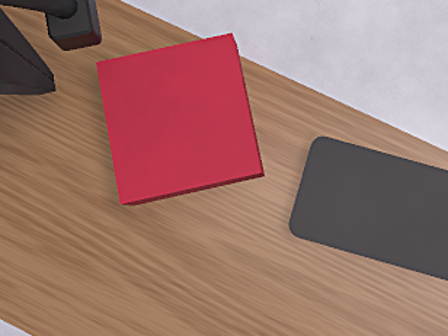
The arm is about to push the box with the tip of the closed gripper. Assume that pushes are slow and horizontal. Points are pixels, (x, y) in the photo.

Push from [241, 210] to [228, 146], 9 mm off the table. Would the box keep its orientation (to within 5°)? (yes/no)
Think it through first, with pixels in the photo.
In the photo, it goes mostly up.
The center of mass is at [182, 120].
The push's line passes right of the center of mass.
Pushing up, right of the center of mass, turns it counterclockwise.
Answer: no
